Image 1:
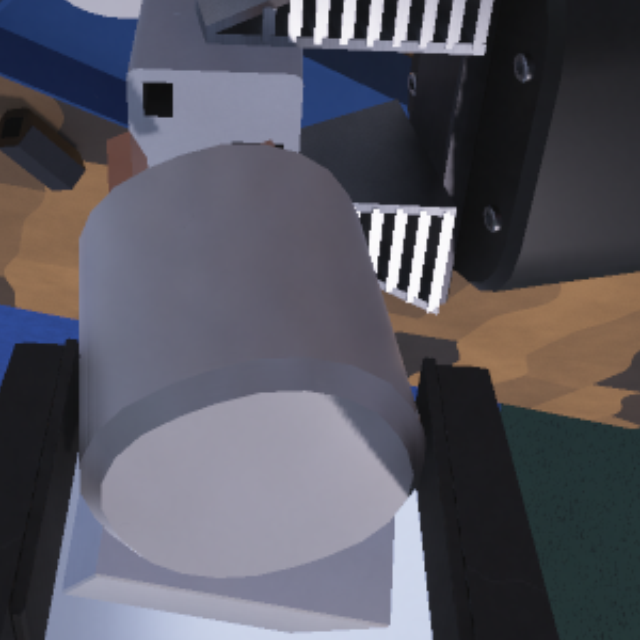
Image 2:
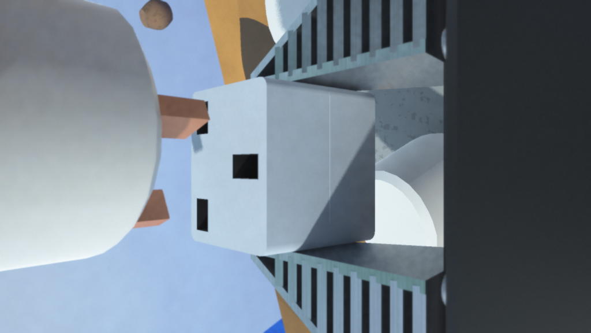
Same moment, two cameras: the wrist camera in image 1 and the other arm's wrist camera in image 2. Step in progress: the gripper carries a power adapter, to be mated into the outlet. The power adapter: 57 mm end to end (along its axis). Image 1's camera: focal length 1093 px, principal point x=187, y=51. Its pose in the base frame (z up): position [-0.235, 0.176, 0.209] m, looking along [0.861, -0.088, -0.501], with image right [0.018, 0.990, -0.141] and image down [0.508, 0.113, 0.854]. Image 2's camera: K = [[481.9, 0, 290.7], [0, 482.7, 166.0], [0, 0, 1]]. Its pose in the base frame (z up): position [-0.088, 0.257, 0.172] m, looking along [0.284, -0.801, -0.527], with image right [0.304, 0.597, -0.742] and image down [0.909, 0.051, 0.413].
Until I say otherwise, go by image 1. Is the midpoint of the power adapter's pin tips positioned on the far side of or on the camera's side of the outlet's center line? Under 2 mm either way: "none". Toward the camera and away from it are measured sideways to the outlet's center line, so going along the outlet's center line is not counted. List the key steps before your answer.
Image 1: tip at x=209, y=171, outlet at x=213, y=152
Image 2: tip at x=174, y=137, outlet at x=224, y=166
Let g be the gap along the axis, d the offset away from image 1's camera, and s the offset to the right in image 1
s ≈ -0.4 mm
In image 1 it looks 3.2 mm out along the axis: 0.65 g + 0.76 d = 3.2
In image 2 it looks -5.6 mm across the axis (down is positive): 1.0 d + 0.06 s = -5.6
Solving: g = 11.4 mm, d = -5.6 mm
Final answer: Camera's side

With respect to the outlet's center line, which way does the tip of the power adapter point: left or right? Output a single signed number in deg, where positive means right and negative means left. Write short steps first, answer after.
Tip at x=209, y=171
50 mm back along its center line: x=250, y=437
If it were straight, that would be at x=186, y=437
The difference has a component of 63.3 px right
At about 8.06 px/mm, that's 63.3 / 8.06 = 7.9 mm
Its rear end leans asin(7.9 / 50) = 9° that way, so its tip points left
Final answer: -9

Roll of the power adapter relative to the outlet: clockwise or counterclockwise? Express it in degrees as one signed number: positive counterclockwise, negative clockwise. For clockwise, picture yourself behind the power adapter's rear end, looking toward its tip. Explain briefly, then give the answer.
Across its tip, its midline runs from x=145, y=197 to x=275, y=145
Matched to the outlet, that would run from x=138, y=176 to x=280, y=167
So it's rolled about 24° counterclockwise
Final answer: 24
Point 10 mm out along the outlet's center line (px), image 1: x=210, y=191
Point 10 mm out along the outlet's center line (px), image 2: x=182, y=166
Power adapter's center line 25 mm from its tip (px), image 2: x=43, y=131
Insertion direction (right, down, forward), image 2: [0.76, 0.00, 0.65]
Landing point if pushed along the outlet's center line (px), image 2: x=224, y=140
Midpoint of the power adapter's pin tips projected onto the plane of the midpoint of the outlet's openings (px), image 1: x=213, y=126

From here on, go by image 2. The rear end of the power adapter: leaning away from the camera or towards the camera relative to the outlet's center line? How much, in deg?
Towards, 9 degrees

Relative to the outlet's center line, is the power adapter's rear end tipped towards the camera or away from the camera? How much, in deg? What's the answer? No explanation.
Towards, 9 degrees
